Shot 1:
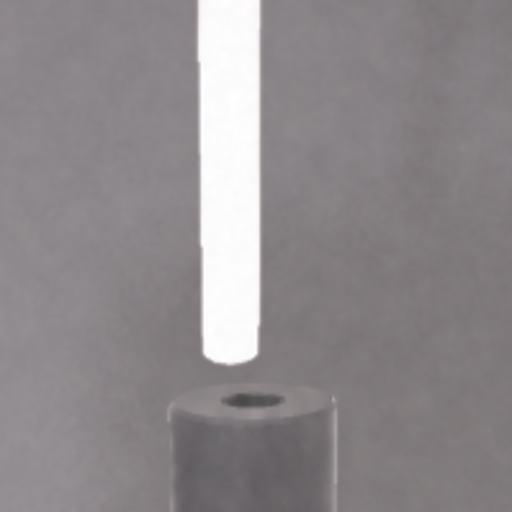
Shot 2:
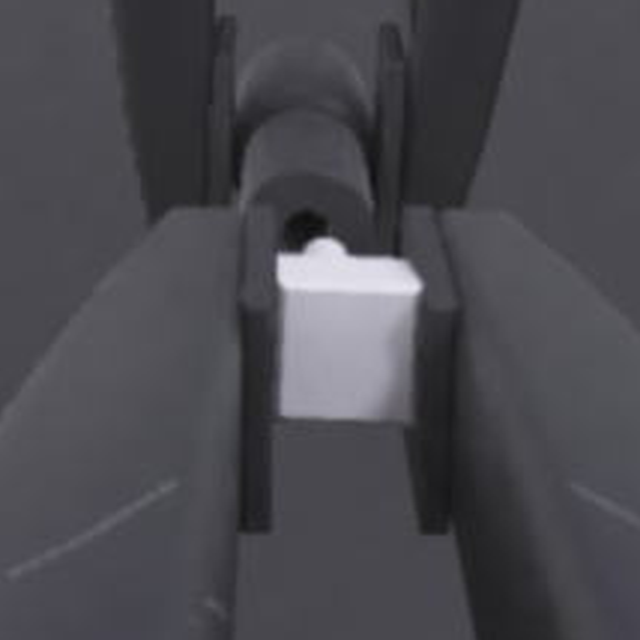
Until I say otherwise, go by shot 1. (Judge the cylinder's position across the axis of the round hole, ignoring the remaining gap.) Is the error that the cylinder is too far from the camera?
Yes

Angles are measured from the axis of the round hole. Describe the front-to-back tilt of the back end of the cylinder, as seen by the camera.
Leaning toward the camera

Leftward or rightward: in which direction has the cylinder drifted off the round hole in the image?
Leftward

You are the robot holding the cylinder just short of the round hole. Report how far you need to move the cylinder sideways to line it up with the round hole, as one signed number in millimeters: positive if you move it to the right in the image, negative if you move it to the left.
+1.7 mm

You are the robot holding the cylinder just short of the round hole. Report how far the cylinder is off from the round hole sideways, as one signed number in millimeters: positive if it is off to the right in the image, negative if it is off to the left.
-1.7 mm
